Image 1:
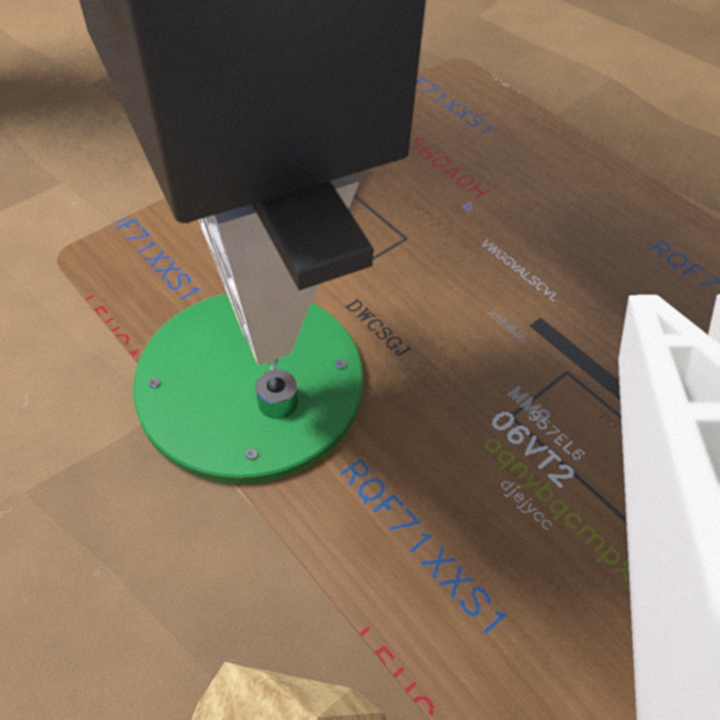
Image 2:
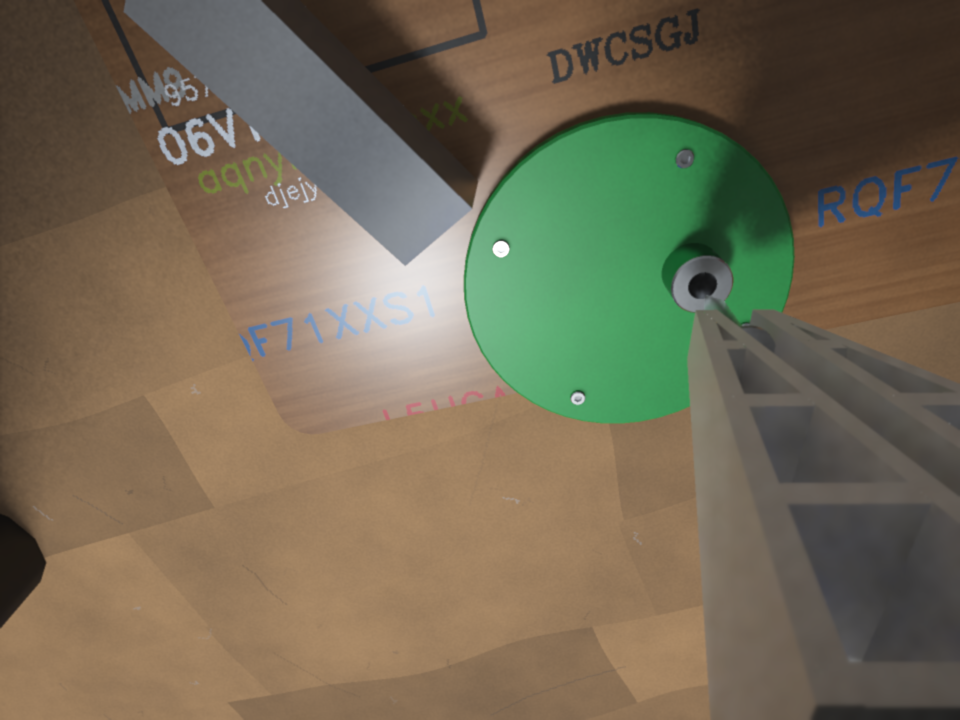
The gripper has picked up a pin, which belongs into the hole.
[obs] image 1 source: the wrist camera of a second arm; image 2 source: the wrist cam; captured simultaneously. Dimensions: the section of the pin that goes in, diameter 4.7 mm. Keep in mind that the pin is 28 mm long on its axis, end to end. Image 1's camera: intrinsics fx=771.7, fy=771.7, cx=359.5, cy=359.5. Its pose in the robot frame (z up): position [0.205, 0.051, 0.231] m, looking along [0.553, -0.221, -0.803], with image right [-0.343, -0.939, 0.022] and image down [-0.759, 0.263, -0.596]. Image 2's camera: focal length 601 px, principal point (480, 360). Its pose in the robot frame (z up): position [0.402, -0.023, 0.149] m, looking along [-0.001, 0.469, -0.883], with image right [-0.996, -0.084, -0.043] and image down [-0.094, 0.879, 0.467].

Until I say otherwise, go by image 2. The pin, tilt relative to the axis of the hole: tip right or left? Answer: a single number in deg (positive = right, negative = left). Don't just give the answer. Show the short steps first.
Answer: Tip at (706, 296)
10 mm back along its center line: (719, 314)
If it were straight, that would be at (721, 314)
The difference has a component of 2.0 px left
At about 4.93 px/mm, that's 2.0 / 4.93 = 0.4 mm
Its tail end leans asin(0.4 / 10) = 2° that way, so its tip points right
Answer: 2
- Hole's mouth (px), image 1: (276, 385)
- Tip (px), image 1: (273, 371)
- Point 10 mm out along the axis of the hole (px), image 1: (274, 367)
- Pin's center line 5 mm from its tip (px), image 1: (272, 362)
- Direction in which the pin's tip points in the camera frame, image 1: [-0.01, 0.63, 0.78]
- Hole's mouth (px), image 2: (702, 285)
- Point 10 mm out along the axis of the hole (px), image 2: (715, 302)
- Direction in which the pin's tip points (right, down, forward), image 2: [0.08, -0.46, 0.88]
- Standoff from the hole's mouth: 6.7 mm
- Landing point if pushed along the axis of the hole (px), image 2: (698, 285)
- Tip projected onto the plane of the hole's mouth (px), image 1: (275, 383)
